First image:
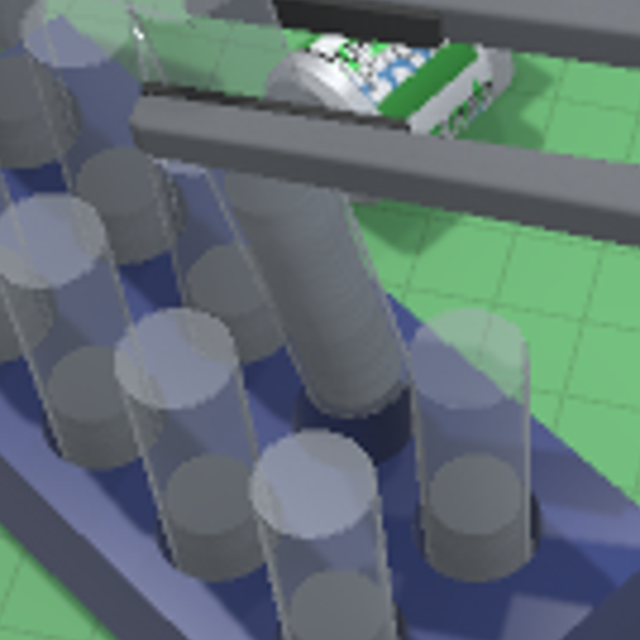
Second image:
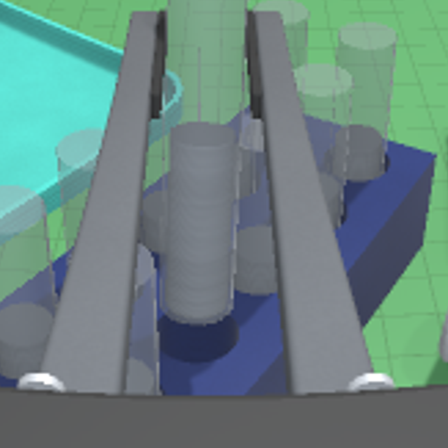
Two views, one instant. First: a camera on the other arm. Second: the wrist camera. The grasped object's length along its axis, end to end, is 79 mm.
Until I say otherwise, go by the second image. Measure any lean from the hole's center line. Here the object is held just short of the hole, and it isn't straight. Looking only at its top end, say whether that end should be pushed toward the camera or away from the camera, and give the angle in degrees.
Toward the camera, 11.8°

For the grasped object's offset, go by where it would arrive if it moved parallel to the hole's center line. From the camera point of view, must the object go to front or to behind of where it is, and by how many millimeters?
To behind, 1.8 mm

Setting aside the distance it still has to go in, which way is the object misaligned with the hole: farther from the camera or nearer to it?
Nearer

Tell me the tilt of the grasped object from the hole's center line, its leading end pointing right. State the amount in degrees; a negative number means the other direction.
-2.2

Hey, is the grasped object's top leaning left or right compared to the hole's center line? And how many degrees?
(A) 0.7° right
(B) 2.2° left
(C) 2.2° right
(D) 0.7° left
C
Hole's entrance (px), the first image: (354, 415)
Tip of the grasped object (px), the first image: (360, 378)
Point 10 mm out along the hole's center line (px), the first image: (349, 378)
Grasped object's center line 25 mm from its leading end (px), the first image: (313, 269)
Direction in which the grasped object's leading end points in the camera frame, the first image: [0.21, 0.52, 0.83]
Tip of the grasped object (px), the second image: (195, 307)
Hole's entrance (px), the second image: (196, 332)
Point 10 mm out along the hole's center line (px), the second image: (196, 303)
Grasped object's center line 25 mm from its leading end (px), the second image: (199, 213)
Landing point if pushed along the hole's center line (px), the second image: (196, 338)
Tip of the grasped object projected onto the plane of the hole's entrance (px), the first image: (365, 417)
